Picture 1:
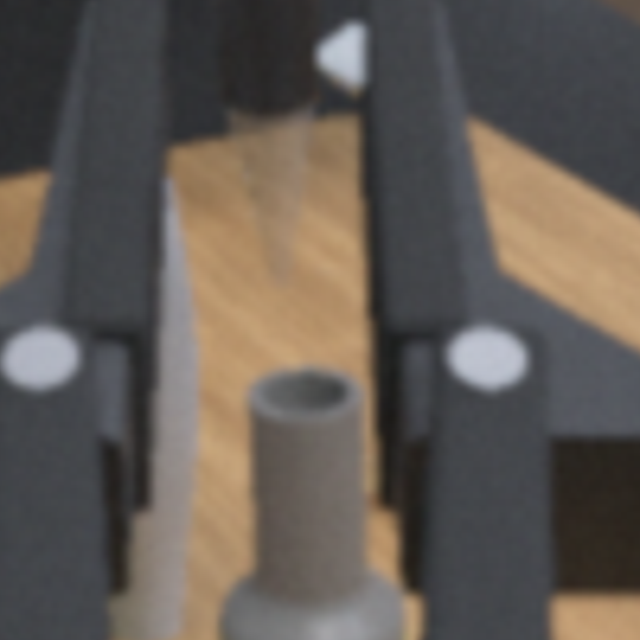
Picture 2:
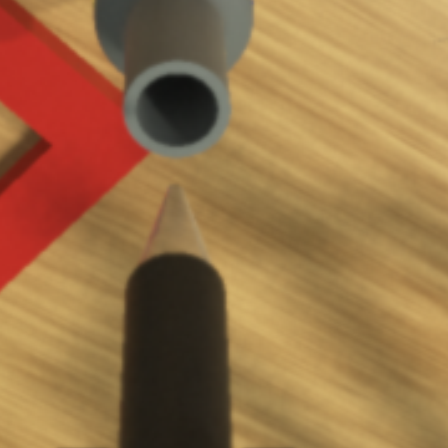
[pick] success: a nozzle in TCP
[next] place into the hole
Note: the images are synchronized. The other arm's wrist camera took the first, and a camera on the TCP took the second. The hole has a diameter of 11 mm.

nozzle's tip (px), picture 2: (175, 191)
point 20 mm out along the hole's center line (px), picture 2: (179, 184)

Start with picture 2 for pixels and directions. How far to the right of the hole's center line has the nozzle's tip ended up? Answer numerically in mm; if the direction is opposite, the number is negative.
-1
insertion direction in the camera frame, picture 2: [-0.01, -0.52, 0.85]
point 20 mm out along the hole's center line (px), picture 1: (300, 237)
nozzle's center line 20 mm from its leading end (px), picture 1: (272, 126)
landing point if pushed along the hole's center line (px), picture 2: (173, 135)
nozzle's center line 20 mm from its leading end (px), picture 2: (175, 277)
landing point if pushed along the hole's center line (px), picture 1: (285, 404)
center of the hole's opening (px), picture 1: (305, 392)
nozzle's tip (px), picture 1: (281, 285)
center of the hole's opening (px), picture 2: (177, 110)

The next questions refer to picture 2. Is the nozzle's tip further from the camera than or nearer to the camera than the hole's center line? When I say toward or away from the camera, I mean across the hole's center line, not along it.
further
